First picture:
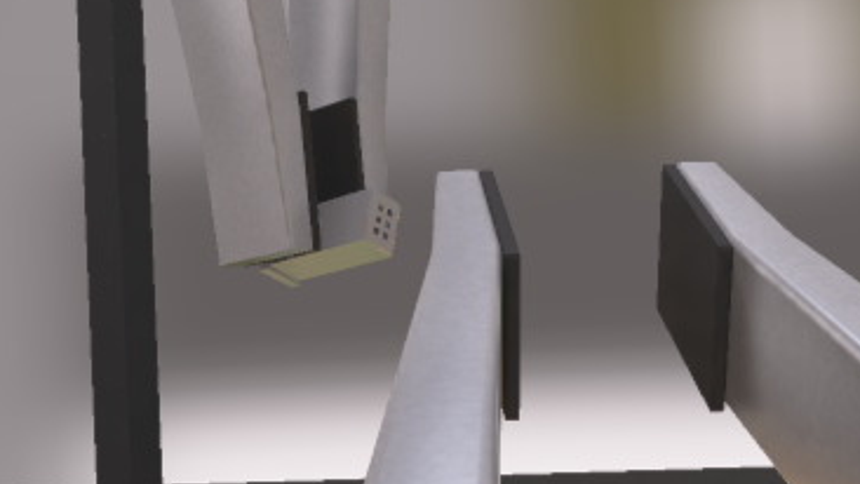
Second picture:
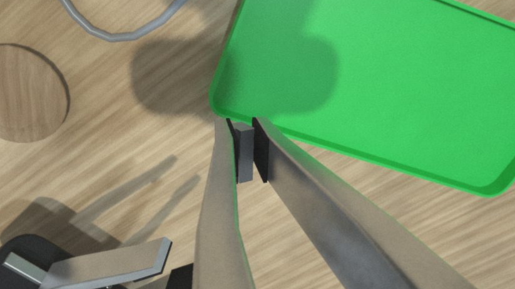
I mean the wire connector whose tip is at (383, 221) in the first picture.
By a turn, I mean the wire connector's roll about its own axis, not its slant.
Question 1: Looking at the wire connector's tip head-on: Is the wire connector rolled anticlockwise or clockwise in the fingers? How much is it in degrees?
Clockwise, 23.0 degrees

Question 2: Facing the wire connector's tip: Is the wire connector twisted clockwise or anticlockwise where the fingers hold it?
Clockwise

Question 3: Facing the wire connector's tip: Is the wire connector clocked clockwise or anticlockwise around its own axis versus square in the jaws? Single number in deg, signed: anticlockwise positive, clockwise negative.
-23.0

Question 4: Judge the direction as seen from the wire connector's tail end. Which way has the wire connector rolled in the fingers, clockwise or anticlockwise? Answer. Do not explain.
Anticlockwise
